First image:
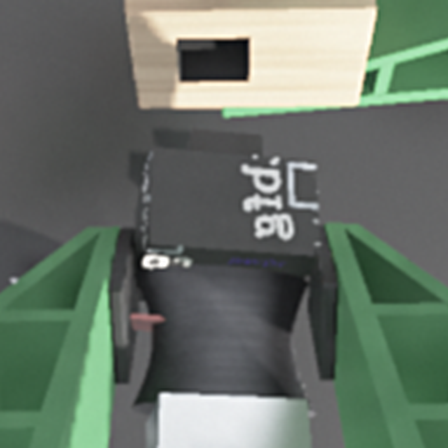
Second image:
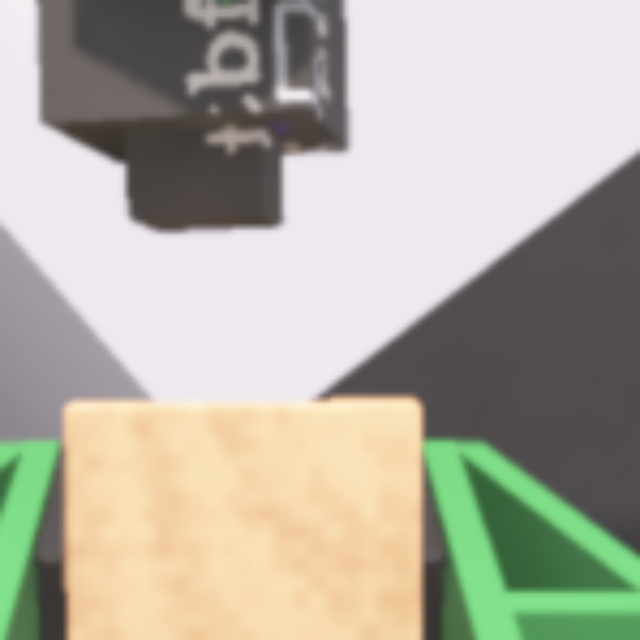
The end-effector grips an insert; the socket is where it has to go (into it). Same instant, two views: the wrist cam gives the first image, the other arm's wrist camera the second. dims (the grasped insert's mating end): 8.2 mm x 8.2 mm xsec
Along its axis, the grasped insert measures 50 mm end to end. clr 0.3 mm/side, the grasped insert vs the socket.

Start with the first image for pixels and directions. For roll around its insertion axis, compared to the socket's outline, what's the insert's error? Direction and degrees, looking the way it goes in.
Clockwise 12°
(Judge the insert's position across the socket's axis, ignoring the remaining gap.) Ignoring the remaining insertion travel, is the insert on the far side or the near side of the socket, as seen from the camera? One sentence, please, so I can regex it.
It is on the far side.
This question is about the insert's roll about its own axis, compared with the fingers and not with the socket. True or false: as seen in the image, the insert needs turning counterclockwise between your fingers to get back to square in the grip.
True
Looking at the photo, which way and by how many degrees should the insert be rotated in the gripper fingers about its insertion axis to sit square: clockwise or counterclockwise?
counterclockwise, 12°
